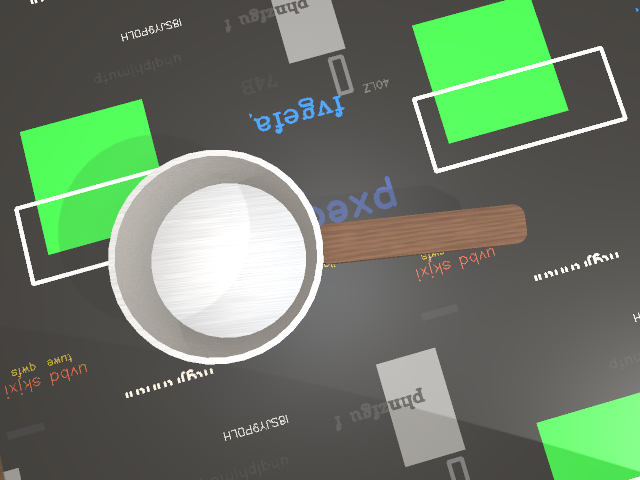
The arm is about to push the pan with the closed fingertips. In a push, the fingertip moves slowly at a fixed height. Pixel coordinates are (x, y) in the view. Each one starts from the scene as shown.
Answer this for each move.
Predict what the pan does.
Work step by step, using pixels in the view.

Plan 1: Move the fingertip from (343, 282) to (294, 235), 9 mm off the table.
Center of mass: (241, 256)
Looking along the push, its line passes 32 mm right of the center of mass.
Pushing on the right turns it counterclockwise.
Answer: It slides, and turns counterclockwise by about 10° (seen from above).

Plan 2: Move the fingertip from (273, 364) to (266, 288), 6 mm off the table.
Center of mass: (241, 256)
Looking along the push, its line passes 12 mm right of the center of mass.
Pushing on the right turns it counterclockwise.
Answer: It slides, and turns counterclockwise by about 10° (seen from above).
